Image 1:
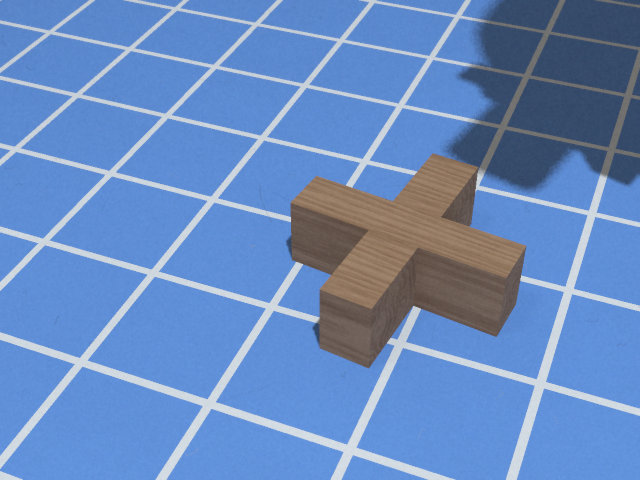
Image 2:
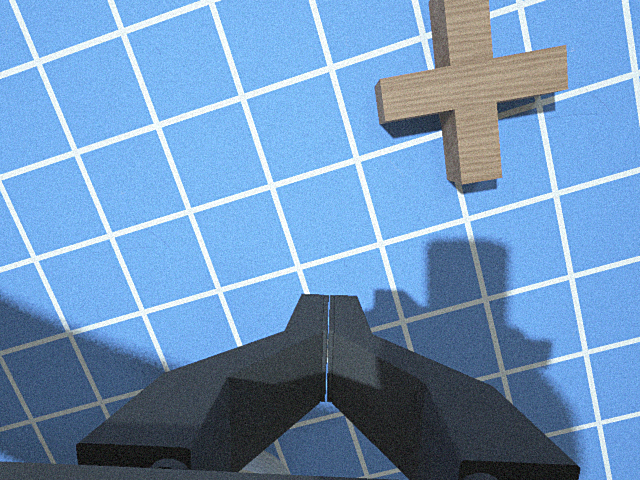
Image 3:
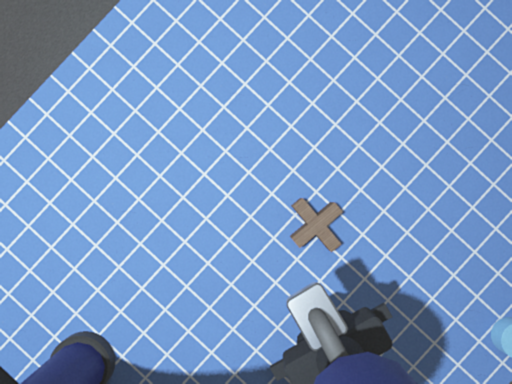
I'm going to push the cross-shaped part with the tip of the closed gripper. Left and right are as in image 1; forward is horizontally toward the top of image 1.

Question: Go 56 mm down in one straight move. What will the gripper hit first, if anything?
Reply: Nothing
